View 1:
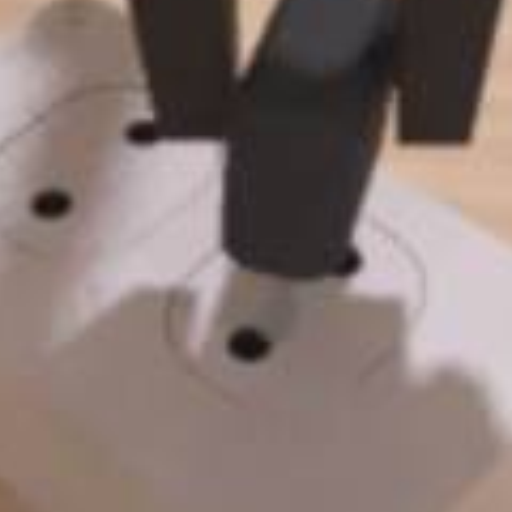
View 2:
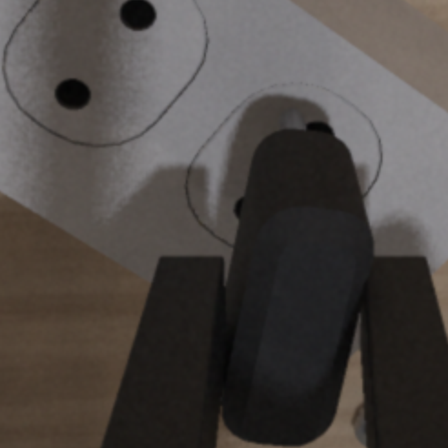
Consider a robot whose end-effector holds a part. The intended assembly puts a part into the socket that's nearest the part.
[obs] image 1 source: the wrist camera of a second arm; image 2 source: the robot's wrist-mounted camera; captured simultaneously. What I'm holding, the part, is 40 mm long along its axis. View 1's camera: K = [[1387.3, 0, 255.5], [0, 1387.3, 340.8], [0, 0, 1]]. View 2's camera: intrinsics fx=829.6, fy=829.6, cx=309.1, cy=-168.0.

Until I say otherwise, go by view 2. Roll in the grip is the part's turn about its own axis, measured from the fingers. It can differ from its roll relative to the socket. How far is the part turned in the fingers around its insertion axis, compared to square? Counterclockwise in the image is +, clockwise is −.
-11.6°
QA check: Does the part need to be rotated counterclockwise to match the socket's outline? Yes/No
No
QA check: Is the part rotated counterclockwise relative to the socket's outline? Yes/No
Yes
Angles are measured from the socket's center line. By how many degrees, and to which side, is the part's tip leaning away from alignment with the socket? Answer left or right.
4.0 degrees, left
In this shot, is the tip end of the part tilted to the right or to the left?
It's tilted to the left.
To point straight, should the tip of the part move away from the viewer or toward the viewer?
toward
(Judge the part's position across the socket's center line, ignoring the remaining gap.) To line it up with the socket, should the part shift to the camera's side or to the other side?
the other side
